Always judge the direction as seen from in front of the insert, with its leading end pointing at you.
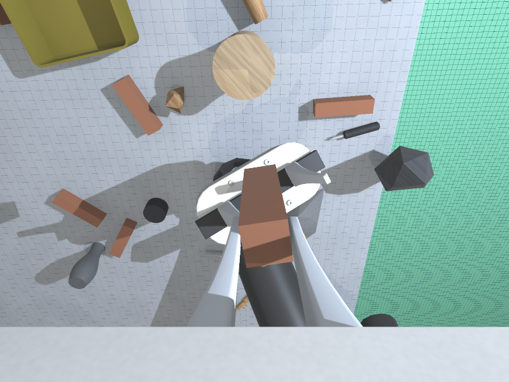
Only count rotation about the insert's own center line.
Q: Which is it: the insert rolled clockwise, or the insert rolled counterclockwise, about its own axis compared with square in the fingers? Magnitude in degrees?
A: 9° clockwise
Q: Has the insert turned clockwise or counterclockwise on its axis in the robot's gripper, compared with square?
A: clockwise
